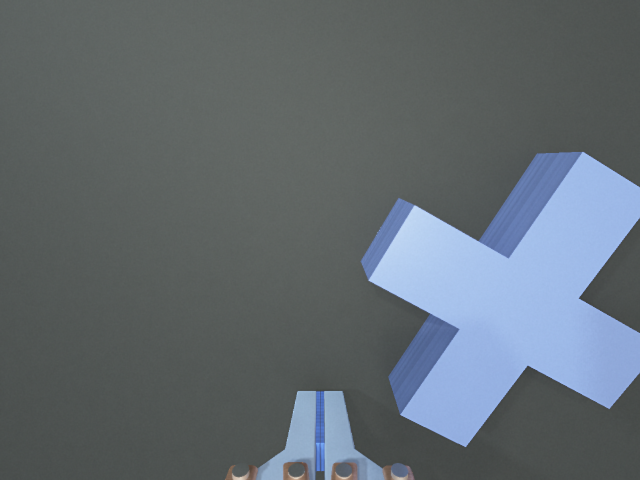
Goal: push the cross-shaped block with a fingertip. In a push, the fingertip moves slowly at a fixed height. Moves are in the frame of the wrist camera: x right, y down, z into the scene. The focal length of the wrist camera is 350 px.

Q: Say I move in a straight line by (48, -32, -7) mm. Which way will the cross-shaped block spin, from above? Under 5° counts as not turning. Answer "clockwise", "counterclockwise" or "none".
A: counterclockwise

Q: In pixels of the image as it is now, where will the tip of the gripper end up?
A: (453, 323)
